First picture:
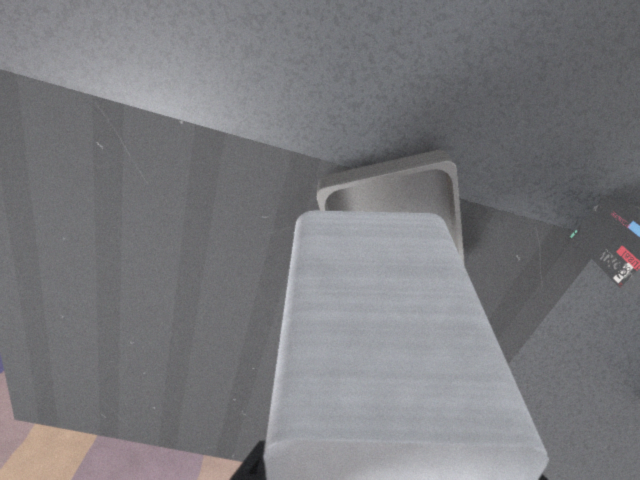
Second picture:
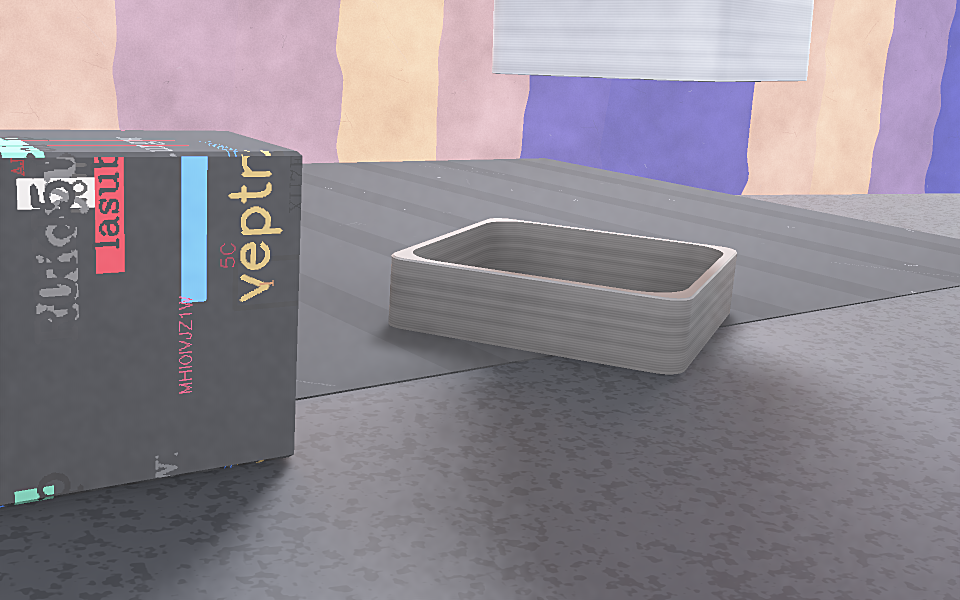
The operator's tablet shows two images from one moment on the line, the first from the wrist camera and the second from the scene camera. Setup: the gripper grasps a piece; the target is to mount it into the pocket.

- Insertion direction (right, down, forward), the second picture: [-0.07, 0.97, 0.24]
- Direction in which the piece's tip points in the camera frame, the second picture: [-0.03, 0.98, 0.22]
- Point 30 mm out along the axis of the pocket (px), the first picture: (402, 268)

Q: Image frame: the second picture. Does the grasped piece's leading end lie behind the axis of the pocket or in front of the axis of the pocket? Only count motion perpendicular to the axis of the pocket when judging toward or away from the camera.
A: Behind

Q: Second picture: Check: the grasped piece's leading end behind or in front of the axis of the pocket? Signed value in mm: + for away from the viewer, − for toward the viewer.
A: +12.4

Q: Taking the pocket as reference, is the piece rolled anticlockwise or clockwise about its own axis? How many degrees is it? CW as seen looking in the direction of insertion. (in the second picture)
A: Clockwise, 15°
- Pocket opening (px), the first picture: (394, 234)
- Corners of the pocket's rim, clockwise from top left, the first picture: (320, 193), (451, 165), (460, 271), (347, 291)
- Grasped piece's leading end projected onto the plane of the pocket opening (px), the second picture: (634, 247)
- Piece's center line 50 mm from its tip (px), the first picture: (377, 370)
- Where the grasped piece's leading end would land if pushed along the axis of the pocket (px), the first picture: (360, 223)
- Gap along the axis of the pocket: 41.5 mm
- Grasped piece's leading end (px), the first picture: (366, 271)
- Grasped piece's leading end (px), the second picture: (651, 77)
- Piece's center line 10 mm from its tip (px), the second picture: (654, 34)
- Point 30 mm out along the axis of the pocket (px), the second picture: (586, 125)
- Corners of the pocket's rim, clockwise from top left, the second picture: (398, 255), (498, 218), (729, 249), (679, 297)
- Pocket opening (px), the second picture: (575, 251)

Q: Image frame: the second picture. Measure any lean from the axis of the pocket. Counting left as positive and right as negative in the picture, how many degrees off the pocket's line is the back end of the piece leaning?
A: 2°
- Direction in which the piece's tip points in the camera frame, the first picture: [0.02, -0.57, 0.82]

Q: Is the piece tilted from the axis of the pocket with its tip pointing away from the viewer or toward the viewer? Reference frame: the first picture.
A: Toward

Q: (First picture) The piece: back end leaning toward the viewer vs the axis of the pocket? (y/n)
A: No
